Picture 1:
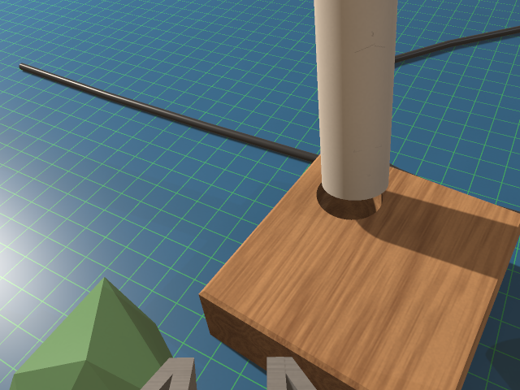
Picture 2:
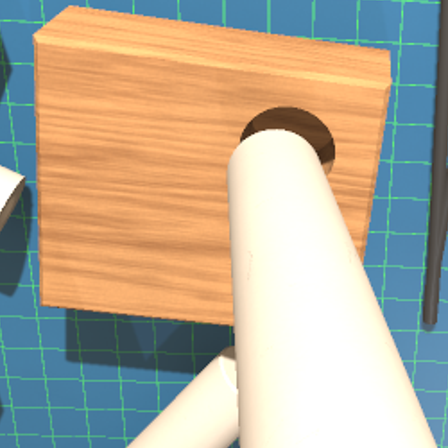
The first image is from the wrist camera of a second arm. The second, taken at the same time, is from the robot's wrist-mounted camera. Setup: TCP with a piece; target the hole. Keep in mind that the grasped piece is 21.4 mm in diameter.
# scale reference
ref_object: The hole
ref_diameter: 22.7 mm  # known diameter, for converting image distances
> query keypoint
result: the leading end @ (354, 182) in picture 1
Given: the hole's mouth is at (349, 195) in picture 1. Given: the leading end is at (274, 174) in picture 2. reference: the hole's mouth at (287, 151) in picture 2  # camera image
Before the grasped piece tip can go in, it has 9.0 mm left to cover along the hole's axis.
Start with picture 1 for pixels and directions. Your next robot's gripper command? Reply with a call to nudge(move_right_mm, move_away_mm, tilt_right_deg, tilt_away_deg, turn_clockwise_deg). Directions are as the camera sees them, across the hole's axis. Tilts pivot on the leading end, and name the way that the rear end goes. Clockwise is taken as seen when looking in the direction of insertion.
nudge(-1.3, 2.6, 6, -12, 0)

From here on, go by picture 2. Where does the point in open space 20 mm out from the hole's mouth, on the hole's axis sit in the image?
(278, 189)

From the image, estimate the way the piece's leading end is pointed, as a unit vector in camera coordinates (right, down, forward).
[-0.22, -0.28, 0.94]

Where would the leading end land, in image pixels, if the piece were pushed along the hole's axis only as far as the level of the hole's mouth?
(278, 158)

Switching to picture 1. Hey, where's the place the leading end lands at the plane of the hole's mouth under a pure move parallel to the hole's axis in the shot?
(352, 200)

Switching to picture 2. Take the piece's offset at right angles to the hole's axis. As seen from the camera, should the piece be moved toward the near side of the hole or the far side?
near

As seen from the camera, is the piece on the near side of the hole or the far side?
far

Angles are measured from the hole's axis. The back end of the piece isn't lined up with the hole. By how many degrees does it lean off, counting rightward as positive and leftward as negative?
+8°

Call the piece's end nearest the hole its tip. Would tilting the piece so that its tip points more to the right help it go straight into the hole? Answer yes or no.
yes
